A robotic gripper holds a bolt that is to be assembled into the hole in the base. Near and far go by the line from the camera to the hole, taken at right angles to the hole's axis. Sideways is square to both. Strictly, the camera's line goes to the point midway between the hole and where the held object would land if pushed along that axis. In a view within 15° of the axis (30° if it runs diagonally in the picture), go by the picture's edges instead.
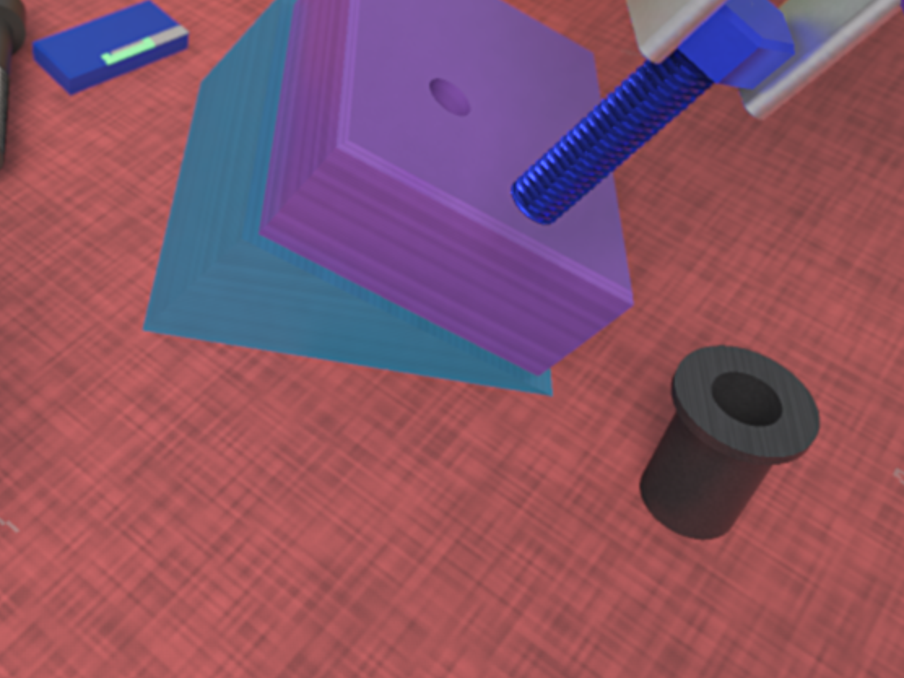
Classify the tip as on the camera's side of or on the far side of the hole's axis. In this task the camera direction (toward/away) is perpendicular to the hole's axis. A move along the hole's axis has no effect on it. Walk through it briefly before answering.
Tip at (532, 203), hole at (449, 97)
Gap along the axis ≈ 14.9 mm
Pushed straight in, it lands at (464, 263)
Its miss has a component of 109.4 px towards the camera
Scale that way ≈ 3.36 px/mm
Offset = 109.4 / 3.36 = 32.6 mm
Answer: Camera's side

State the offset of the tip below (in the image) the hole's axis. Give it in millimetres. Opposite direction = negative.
20.0

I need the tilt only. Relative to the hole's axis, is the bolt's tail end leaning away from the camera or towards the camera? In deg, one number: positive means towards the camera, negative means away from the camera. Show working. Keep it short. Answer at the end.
Tip at (532, 203)
30 mm back along its center line: (693, 59)
If it were straight, that would be at (693, 59)
The difference has a component of 0.5 px towards the camera
At about 3.13 px/mm, that's 0.5 / 3.13 = 0.2 mm
Its tail end leans asin(0.2 / 30) = 0° that way
Answer: 0
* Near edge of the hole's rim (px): (440, 105)
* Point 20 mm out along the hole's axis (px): (527, 15)
